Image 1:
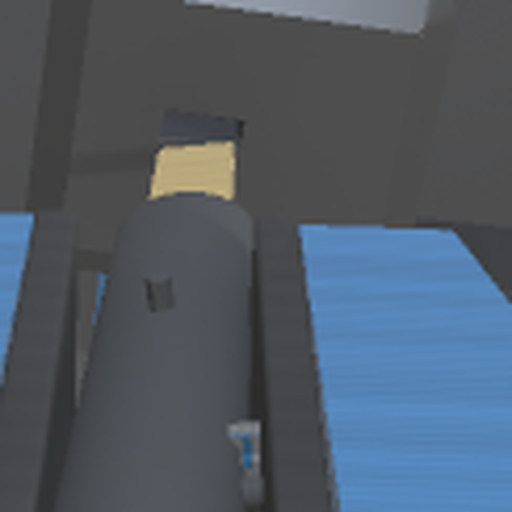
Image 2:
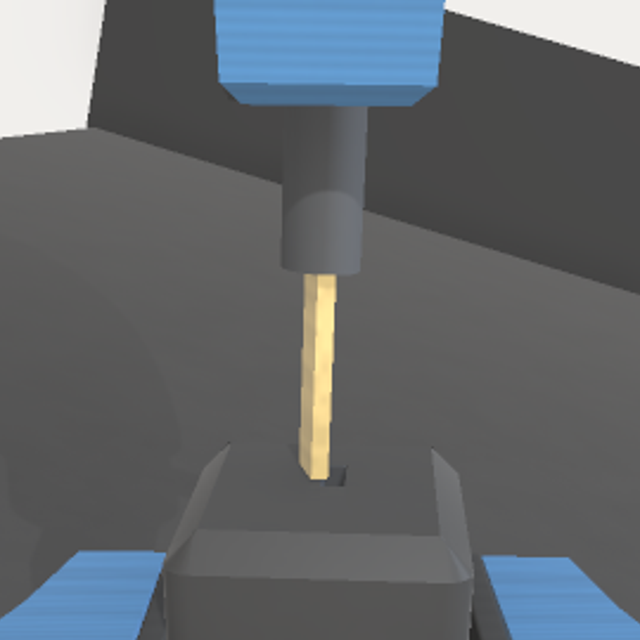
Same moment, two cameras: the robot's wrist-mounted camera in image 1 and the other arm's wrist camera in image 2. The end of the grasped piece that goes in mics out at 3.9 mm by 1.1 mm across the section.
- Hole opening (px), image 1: (201, 129)
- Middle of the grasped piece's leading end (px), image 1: (196, 155)
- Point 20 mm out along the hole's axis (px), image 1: (202, 272)
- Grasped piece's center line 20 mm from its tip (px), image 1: (178, 290)
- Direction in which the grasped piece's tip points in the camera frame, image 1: [0.07, -0.38, 0.92]
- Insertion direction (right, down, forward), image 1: [0.03, -0.41, 0.91]
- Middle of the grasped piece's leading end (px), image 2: (313, 471)
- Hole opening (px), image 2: (333, 475)
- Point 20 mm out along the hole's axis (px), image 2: (338, 164)
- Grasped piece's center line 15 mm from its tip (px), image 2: (321, 243)
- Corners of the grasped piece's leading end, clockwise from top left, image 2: (299, 463), (315, 463), (327, 479), (310, 480)
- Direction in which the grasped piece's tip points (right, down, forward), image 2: [-0.04, 0.92, 0.39]
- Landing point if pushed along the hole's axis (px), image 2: (313, 474)
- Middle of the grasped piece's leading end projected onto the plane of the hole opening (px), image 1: (196, 153)

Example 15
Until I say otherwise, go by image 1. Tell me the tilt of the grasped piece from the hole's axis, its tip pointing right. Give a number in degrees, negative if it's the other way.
+2.3

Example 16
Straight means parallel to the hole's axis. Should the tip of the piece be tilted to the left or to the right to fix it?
The tip should be tilted to the left.

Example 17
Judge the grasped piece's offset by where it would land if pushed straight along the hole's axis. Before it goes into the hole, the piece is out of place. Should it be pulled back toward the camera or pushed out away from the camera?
Pulled back

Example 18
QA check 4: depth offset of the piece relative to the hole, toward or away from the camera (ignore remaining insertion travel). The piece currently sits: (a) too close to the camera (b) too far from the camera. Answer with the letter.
b

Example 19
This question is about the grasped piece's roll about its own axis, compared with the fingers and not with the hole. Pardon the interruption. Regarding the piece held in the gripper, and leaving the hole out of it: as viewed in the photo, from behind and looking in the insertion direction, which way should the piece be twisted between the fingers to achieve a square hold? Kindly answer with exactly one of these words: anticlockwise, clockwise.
clockwise

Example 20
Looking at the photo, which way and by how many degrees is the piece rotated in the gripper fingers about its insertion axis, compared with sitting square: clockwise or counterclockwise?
counterclockwise, 9.0°

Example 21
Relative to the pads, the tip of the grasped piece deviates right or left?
Right

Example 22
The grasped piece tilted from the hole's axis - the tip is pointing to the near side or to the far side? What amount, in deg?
1.8° to the far side

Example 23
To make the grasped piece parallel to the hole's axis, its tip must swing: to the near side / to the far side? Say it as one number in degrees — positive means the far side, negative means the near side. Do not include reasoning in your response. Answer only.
-1.8

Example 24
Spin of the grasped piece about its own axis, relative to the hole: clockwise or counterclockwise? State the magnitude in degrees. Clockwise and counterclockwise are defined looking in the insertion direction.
15.3° counterclockwise
